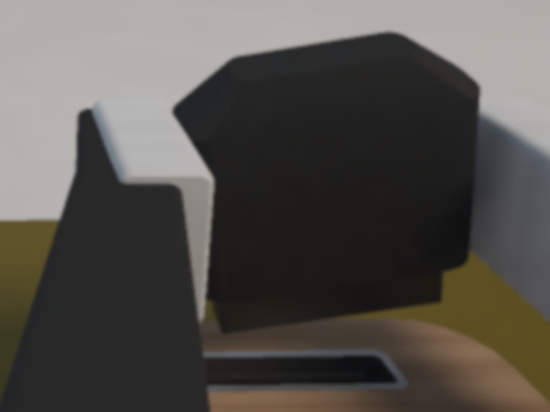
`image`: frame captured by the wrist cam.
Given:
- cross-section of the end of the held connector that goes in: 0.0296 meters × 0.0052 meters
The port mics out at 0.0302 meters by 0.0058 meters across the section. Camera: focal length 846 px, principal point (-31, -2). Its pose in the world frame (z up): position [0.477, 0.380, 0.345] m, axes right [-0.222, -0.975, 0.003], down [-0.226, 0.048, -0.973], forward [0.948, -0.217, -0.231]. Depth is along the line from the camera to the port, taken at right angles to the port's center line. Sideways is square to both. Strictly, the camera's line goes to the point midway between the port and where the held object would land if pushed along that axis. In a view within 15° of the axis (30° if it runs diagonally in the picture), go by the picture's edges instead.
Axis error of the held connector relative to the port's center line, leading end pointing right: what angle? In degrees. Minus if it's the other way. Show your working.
Leading end at (324, 305)
30 mm back along its center line: (321, 122)
If it were straight, that would be at (347, 99)
The difference has a component of 24.3 px left
At about 8.66 px/mm, that's 24.3 / 8.66 = 2.8 mm
Its upper end leans asin(2.8 / 30) = 5° that way, so its leading end points right
Final answer: 5
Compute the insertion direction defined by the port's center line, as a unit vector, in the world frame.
[0.00, 0.00, -1.00]
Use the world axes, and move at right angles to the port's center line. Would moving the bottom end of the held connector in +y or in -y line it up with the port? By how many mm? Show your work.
Move right ≈ -4.8 mm, along [-0.60, -0.80, 0.00]
Move away from the camera ≈ -6.3 mm, along [0.80, -0.60, 0.00]
y: -4.8 × -0.8 + -6.3 × -0.6 = 7.6 mm
Final answer: 7.6 mm +y
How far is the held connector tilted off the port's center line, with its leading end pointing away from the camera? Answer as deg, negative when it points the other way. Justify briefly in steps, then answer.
If it were straight, the held connector would be seen about 59° from end-on
It's seen about 45° from end-on
Its upper end leans 59 - 45 = 14° toward the camera, so its leading end points away from the camera
Final answer: 14
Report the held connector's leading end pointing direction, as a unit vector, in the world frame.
[0.14, -0.22, -0.97]
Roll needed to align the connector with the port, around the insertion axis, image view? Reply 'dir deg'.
ccw 2
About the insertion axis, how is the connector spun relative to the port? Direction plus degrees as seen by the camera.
CW 2°
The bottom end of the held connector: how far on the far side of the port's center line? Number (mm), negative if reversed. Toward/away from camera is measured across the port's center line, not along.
6.3
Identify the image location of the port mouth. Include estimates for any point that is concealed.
(279, 370)
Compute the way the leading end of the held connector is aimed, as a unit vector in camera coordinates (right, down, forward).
[0.18, 0.90, 0.40]
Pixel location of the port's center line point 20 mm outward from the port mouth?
(292, 236)
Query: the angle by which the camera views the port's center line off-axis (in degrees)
55
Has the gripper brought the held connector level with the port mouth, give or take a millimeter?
no
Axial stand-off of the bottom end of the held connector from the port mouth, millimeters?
7.4 mm
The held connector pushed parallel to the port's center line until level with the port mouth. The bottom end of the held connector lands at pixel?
(318, 352)
